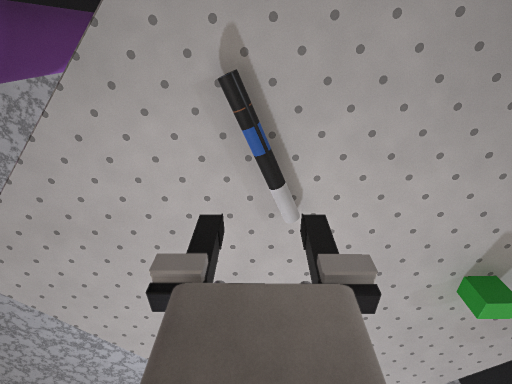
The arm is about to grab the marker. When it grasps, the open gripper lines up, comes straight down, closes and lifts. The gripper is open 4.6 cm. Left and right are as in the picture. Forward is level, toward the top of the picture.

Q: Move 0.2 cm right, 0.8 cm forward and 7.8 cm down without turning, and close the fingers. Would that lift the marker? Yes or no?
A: No
